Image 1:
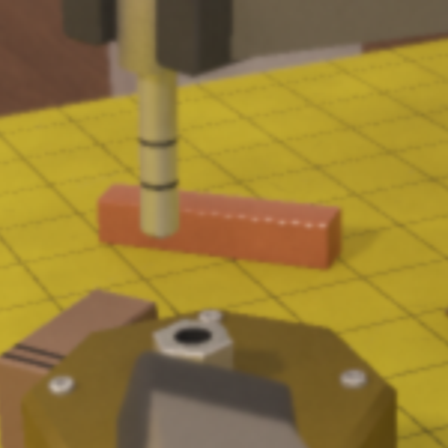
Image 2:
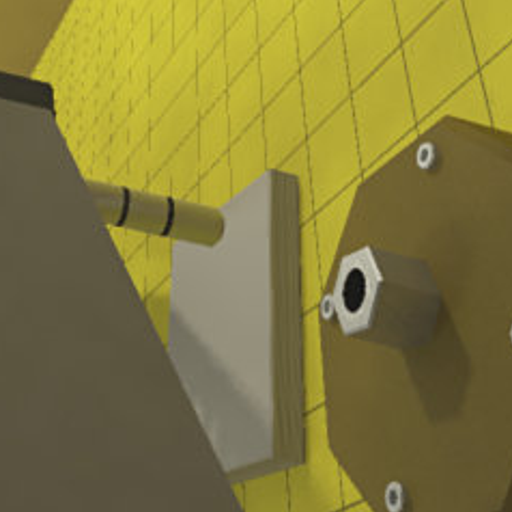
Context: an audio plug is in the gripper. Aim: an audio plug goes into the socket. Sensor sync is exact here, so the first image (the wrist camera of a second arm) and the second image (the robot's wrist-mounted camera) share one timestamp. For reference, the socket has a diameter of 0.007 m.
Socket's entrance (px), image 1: [192, 336]
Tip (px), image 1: [160, 232]
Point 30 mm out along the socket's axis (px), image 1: [186, 177]
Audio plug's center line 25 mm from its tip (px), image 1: [157, 91]
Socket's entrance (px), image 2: [354, 290]
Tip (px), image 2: [219, 228]
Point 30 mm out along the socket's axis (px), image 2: [179, 245]
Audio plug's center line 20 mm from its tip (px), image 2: [102, 202]
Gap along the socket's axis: 22.0 mm
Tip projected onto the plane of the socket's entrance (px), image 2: [342, 260]
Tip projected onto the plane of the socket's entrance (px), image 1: [165, 349]

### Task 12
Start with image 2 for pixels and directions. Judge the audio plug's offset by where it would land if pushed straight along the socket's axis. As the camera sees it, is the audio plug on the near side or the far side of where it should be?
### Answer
the far side

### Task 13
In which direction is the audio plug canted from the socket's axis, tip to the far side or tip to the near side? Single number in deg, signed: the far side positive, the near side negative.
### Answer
0

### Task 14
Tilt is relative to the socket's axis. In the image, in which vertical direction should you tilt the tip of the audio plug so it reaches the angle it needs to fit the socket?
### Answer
Down

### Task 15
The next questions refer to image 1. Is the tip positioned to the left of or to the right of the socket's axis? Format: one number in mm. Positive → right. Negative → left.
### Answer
-4.8
